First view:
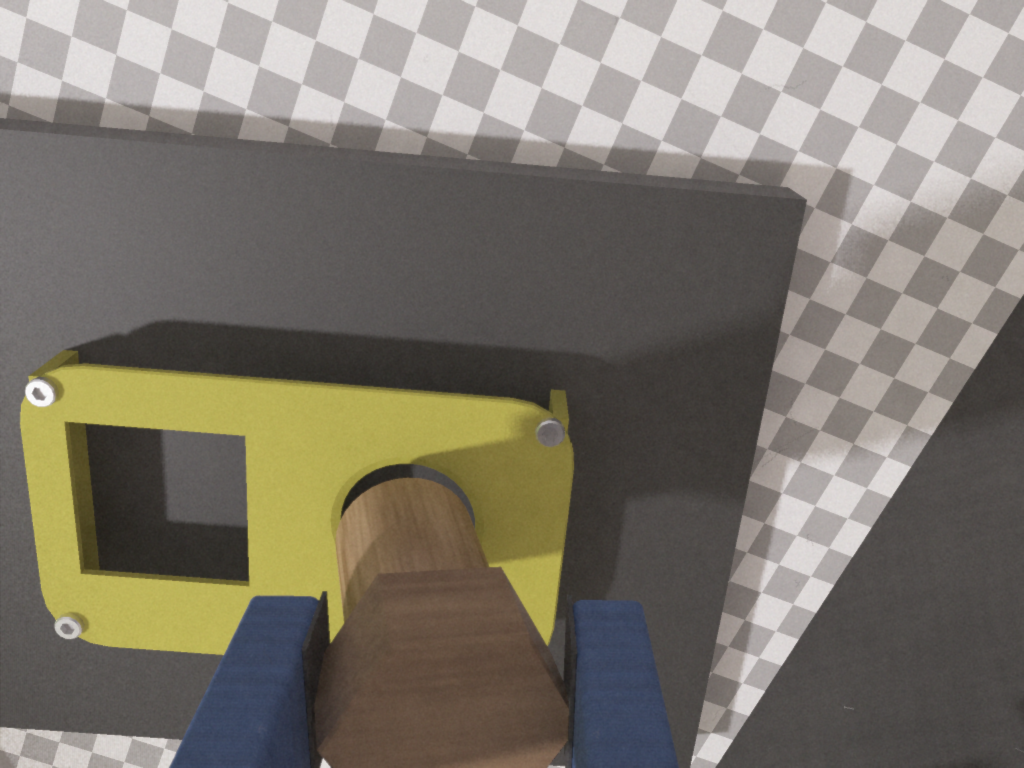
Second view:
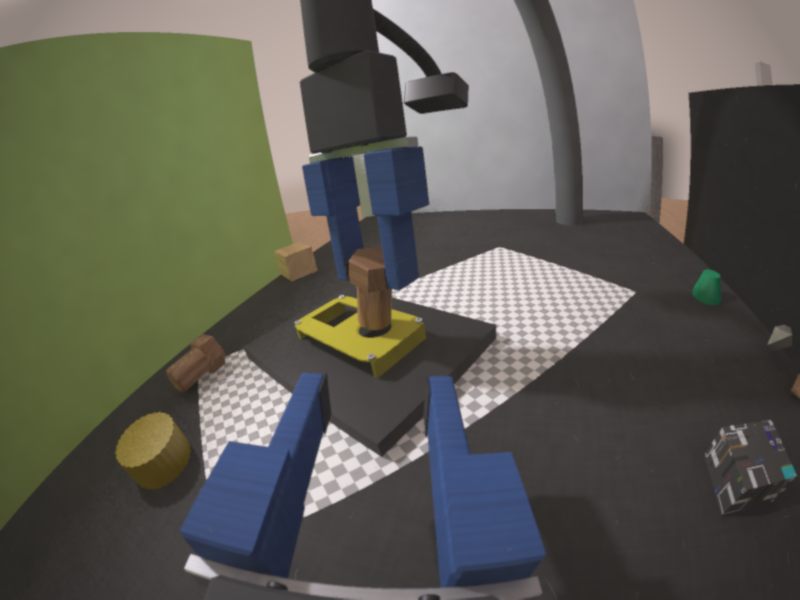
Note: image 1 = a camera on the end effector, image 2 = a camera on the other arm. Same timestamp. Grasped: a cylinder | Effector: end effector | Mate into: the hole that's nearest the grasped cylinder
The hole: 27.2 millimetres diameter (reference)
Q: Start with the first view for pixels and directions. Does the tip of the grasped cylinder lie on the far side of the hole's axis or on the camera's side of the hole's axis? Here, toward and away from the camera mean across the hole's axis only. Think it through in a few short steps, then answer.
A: The first view: leading end at [403, 534], hole at [407, 526]
The second view: leading end at [374, 321], hole at [374, 327]
Let g be the gap along the axis, d the offset away from the first view's camera, and s the offset to the right in the first view
s ≈ -0.4 mm
In the first view it looks 1.7 mm out along the axis: 0.52 g + 0.85 d = 1.7
In the second view it looks 4.9 mm out along the axis: 0.86 g - 0.26 d - 0.44 s = 4.9
Solving: g = 5.1 mm, d = -1.1 mm
Answer: camera's side

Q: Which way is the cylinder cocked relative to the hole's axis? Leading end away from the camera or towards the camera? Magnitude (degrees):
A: 4° away

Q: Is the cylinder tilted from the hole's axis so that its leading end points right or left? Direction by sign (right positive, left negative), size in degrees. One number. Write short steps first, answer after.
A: Leading end at [403, 534]
50 mm back along its center line: [446, 706]
If it were straight, that would be at [363, 716]
The difference has a component of 78.9 px right
At about 6.87 px/mm, that's 78.9 / 6.87 = 11.5 mm
Its tail end leans asin(11.5 / 50) = 13° that way, so its leading end points left
Answer: -13

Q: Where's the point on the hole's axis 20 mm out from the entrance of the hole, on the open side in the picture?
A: [395, 583]

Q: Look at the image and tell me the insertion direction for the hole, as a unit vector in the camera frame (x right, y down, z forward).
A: [0.00, -0.38, 0.93]

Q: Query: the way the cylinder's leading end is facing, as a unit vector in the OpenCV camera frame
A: [-0.23, -0.36, 0.90]

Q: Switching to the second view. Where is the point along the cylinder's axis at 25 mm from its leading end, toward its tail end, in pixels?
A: [374, 294]

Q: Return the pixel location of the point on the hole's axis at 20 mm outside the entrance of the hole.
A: [369, 305]

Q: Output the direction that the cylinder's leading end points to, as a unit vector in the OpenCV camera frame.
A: [-0.05, 0.82, 0.57]

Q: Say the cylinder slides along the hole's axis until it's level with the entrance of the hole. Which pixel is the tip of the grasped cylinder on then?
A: [375, 326]

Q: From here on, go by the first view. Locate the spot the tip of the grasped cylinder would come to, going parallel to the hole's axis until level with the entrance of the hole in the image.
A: [406, 520]
